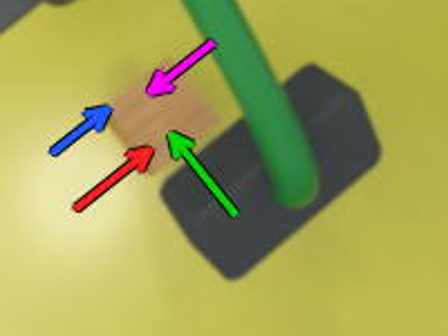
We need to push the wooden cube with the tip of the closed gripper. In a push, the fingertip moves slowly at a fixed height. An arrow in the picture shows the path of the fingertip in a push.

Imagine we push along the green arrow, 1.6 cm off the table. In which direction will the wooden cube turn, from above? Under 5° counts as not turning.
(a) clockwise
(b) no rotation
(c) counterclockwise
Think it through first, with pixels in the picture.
The push goes from (234, 213) to (172, 136).
In the picture, it goes mostly up.
The center of mass is at (158, 118).
The push's line passes through the center of mass.
Pushing up, through the center of mass, slides it with almost no turn.
Answer: b
